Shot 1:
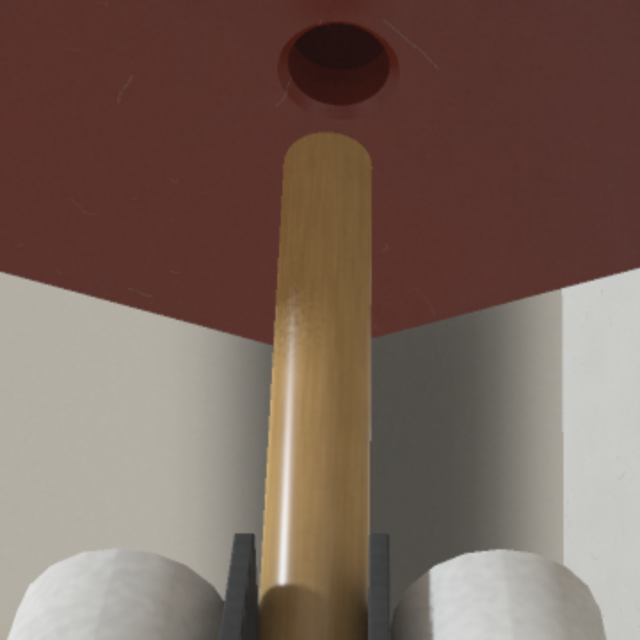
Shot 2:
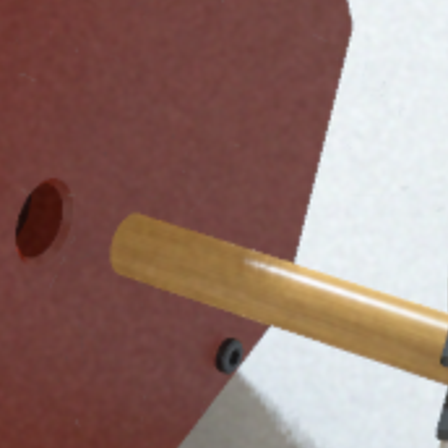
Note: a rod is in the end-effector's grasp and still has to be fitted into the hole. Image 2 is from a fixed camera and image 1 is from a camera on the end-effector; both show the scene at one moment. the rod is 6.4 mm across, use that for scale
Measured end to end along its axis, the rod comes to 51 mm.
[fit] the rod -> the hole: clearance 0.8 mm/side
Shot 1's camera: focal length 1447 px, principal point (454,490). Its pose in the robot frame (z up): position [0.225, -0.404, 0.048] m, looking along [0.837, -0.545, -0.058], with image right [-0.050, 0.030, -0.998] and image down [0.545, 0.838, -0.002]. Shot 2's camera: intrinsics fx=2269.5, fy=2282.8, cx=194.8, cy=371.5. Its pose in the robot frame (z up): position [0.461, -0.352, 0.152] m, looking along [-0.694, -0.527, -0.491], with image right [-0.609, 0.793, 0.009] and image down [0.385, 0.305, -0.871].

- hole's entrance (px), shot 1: (338,72)
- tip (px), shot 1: (328,166)
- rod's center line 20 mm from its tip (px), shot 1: (321,379)
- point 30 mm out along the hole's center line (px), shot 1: (332,373)
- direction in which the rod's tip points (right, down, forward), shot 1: [-0.03, -0.82, 0.57]
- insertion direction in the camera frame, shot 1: [-0.03, -0.82, 0.57]
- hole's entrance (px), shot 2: (44,222)
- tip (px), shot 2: (129,244)
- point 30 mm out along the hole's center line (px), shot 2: (285,304)
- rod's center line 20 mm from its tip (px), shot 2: (294,298)
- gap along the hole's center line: 0.0108 m
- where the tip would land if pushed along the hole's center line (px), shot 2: (46,216)
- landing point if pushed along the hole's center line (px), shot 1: (330,68)
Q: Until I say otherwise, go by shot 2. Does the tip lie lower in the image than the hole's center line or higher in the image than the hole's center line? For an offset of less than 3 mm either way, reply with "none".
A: none
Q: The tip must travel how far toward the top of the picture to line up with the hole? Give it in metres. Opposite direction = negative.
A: -0.0007
